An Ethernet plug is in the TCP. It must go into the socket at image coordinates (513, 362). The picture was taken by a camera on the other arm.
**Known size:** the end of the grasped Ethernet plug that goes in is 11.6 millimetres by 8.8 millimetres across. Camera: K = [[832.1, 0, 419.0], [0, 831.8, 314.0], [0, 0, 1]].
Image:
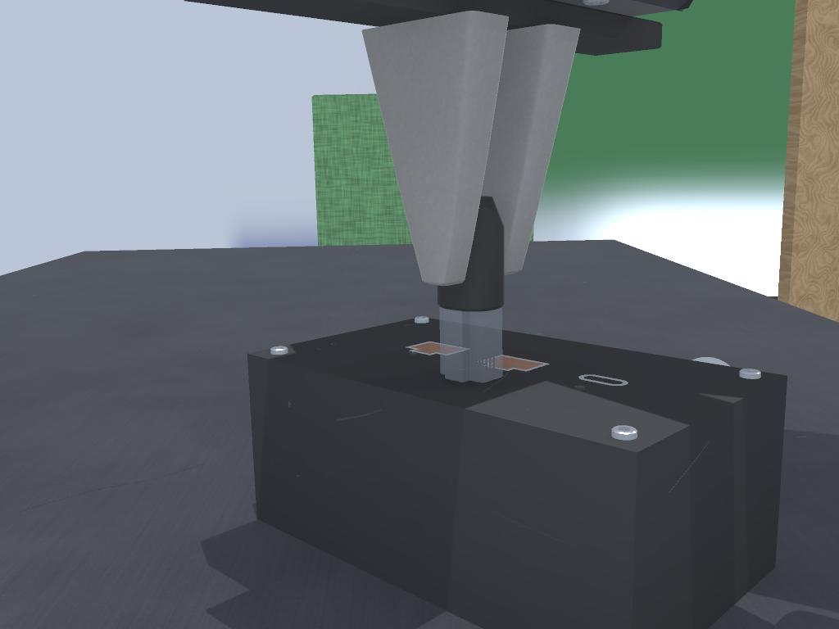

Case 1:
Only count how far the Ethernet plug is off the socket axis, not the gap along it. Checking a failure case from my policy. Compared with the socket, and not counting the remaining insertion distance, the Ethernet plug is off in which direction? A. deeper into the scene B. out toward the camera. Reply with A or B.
B

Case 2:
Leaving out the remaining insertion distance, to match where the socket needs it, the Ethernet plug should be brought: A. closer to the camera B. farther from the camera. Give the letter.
B

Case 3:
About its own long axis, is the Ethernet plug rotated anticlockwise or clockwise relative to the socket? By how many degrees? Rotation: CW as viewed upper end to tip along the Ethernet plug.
0°
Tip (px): (471, 375)
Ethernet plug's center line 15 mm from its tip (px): (470, 306)
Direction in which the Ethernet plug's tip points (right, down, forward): [0.02, 0.98, 0.18]
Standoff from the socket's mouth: 0.2 mm
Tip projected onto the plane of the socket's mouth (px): (471, 376)
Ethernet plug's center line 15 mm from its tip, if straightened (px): (470, 306)
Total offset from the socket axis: 15.2 mm
